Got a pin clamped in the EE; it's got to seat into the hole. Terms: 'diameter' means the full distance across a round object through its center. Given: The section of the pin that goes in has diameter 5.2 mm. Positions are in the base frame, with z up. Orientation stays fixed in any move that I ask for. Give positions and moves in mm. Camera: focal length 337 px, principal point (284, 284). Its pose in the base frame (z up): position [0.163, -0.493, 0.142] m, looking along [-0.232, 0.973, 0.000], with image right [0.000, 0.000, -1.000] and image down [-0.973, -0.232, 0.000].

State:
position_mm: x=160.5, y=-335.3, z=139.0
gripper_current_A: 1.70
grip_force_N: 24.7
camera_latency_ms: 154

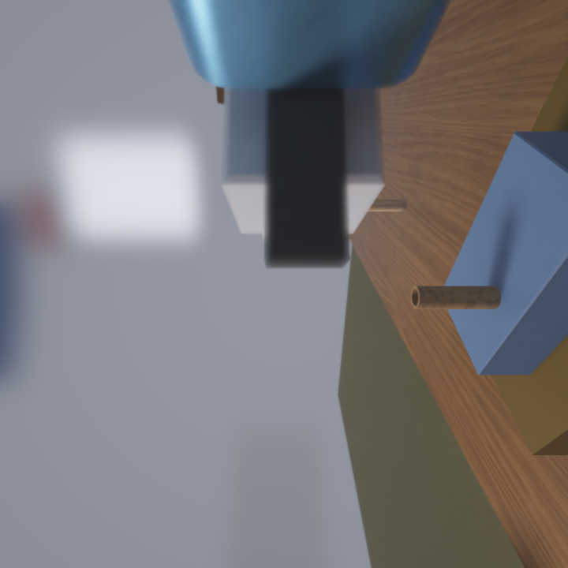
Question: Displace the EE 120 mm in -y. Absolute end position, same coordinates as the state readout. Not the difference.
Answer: x=160.5, y=-455.3, z=139.0
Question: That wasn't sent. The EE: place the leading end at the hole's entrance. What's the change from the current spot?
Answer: x=-38.1, y=-14.1, z=-1.9
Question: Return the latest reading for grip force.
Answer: 24.7 N
